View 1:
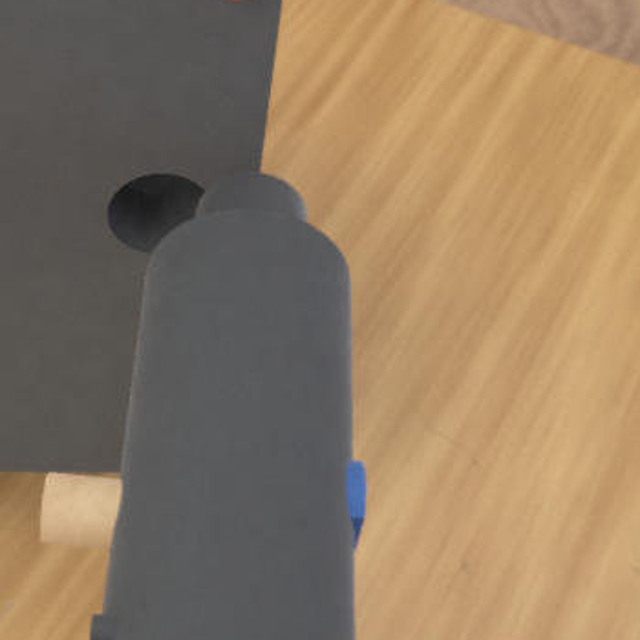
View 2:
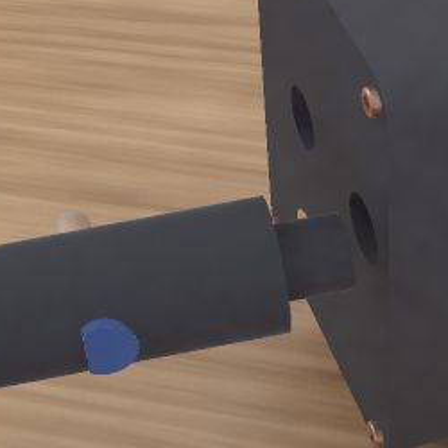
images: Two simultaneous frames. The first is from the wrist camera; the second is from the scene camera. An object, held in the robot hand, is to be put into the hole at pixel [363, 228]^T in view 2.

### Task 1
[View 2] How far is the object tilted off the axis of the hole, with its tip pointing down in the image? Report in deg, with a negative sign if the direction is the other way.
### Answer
+4
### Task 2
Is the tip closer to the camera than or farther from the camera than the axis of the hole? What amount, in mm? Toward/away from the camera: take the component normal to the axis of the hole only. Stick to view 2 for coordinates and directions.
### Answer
12.4 mm closer
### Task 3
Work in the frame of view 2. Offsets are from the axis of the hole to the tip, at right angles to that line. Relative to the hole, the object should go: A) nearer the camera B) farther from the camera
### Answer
B
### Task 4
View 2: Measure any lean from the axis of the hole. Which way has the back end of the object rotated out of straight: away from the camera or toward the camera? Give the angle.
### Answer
Away from the camera, 5°
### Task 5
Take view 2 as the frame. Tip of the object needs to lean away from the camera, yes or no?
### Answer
Yes
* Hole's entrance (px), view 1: (160, 214)
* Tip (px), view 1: (251, 212)
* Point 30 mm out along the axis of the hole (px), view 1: (167, 389)
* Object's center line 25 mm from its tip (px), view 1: (242, 366)
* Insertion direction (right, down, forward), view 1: [-0.02, -0.74, 0.67]
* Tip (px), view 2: (345, 250)
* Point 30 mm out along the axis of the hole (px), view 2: (204, 269)
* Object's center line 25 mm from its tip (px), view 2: (202, 277)
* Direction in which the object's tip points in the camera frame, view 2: [0.98, -0.18, 0.03]
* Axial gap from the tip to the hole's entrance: 7.3 mm
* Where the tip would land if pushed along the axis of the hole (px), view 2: (385, 240)
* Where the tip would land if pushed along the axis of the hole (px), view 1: (247, 174)
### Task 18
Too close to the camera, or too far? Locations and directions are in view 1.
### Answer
Too close.
